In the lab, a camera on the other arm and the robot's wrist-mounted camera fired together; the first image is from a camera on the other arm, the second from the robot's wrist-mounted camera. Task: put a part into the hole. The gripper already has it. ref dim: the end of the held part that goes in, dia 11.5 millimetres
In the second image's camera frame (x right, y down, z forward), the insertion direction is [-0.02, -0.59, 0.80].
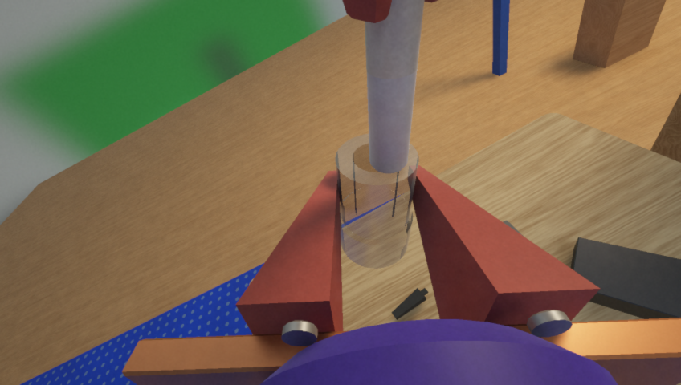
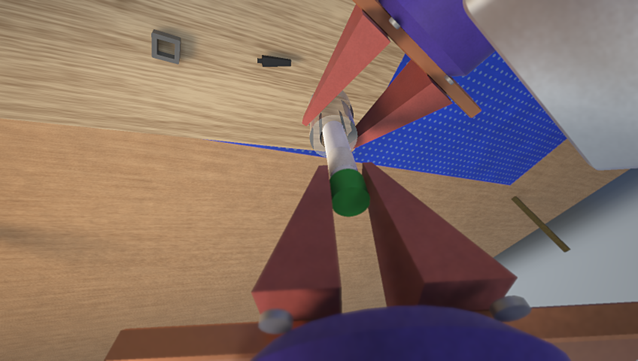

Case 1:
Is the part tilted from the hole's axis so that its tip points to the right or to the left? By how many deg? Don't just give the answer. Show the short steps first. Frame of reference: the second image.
Tip at (333, 130)
50 mm back along its center line: (347, 187)
If it were straight, that would be at (341, 187)
The difference has a component of 5.4 px to the right
At about 2.67 px/mm, that's 5.4 / 2.67 = 2.0 mm
Its tail end leans asin(2.0 / 50) = 2° that way, so its tip points to the left
Answer: Left, 2°
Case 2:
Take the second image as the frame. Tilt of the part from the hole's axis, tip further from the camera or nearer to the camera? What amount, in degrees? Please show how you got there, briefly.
If it were straight, the part would be seen about 26° from end-on
It's seen about 26° from end-on
Its tail end leans 26 - 26 = 0°
Answer: 0°
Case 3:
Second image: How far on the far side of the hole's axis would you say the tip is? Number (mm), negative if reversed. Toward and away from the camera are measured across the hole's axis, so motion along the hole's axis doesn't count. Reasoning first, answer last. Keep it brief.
The second image: tip at (333, 130), hole at (333, 137)
The first image: tip at (388, 162), hole at (376, 156)
Let g be the gap along the axis, d the offset away from the second image's camera, and s the offset to the right in the second image
s ≈ 0.3 mm
In the second image it looks -4.1 mm out along the axis: 0.46 g + 0.89 d = -4.1
In the first image it looks -1.6 mm out along the axis: 0.78 g + 0.36 d - 0.5 s = -1.6
Solving: g = 0.4 mm, d = -4.8 mm
Answer: -4.8
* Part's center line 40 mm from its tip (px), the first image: (393, 10)
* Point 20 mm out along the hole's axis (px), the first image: (378, 96)
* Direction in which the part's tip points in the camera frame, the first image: [0.10, 0.67, 0.73]
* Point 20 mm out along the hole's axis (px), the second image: (336, 156)
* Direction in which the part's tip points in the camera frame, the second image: [-0.06, -0.59, 0.80]
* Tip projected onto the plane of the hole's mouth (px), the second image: (333, 129)
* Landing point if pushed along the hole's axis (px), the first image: (388, 162)
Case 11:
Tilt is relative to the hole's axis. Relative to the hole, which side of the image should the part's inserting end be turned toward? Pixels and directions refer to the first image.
Left
